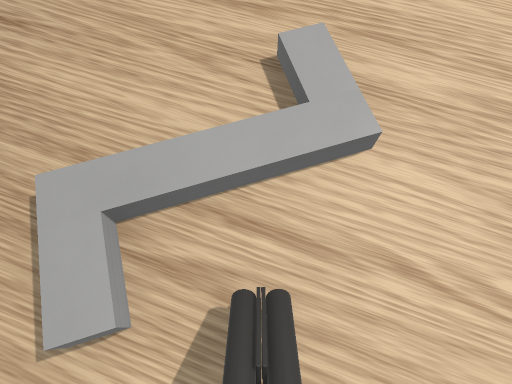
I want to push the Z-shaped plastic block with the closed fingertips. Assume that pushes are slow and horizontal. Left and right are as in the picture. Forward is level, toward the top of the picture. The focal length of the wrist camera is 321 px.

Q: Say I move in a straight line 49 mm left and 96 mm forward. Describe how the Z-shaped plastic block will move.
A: It slides, and turns clockwise by about 25° (seen from above).

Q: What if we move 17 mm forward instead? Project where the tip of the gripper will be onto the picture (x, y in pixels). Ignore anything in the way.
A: (260, 260)
